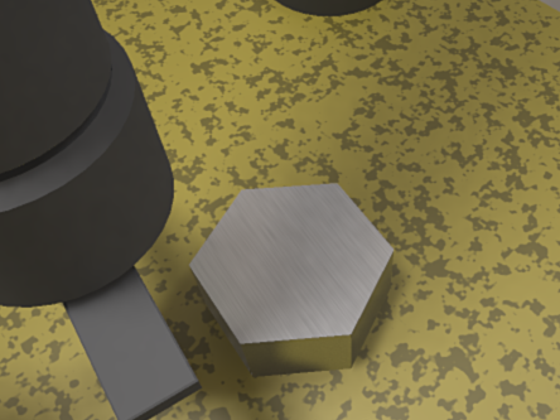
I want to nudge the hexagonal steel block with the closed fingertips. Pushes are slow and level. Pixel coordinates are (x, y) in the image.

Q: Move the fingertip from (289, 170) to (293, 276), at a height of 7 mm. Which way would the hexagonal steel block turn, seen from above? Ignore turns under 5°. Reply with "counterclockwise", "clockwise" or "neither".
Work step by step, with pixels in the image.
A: In the image, it goes mostly down.
The center of mass is at (295, 278). Projected to the push's height, it's at (297, 290).
The push's line passes through the center of mass.
Pushing down, through the center of mass, slides it with almost no turn.
Answer: neither
